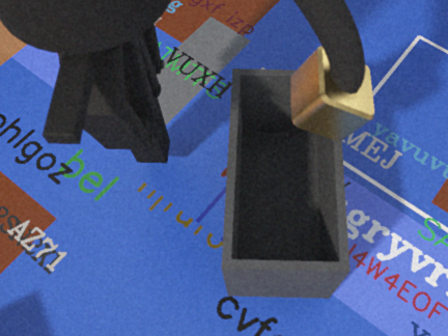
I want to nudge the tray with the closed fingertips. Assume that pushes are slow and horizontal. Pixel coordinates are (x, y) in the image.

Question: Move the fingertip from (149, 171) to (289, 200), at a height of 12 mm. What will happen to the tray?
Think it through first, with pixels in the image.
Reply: In the image, it goes mostly right.
The center of mass is at (281, 189). Projected to the push's height, it's at (280, 198).
The push's line passes through the center of mass.
Pushing right, through the center of mass, slides it with almost no turn.
Answer: It slides along with almost no turn.
